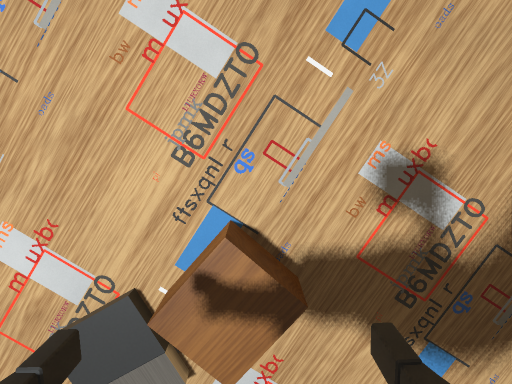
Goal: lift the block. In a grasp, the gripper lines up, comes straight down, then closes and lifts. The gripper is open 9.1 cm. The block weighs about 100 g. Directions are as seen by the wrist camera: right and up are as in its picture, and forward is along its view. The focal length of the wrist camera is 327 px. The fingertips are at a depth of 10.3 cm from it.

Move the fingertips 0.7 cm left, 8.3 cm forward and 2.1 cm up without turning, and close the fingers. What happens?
It slips out as the fingers close.
